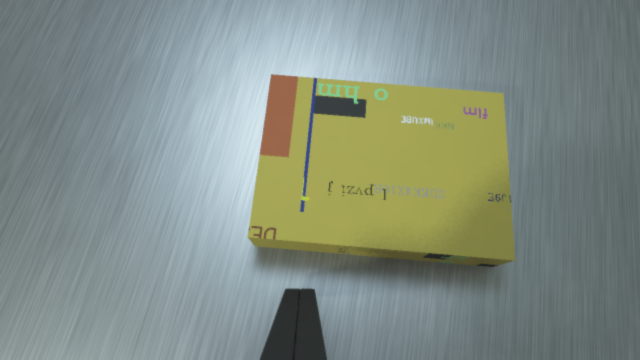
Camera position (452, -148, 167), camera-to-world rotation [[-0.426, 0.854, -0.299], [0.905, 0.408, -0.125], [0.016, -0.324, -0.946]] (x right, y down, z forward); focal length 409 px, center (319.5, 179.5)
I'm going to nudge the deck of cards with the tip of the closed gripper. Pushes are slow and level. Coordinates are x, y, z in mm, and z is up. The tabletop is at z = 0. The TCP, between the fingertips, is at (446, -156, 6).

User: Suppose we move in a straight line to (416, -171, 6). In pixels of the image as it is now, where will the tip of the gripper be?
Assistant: (299, 208)

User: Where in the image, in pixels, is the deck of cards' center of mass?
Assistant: (380, 169)

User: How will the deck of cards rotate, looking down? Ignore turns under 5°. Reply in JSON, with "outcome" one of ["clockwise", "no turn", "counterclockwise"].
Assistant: {"outcome": "clockwise"}

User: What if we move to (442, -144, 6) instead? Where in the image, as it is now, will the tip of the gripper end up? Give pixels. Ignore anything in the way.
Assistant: (334, 298)

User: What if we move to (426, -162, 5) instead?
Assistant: (309, 240)

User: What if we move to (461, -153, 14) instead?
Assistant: (288, 338)

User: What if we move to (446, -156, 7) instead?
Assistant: (299, 295)
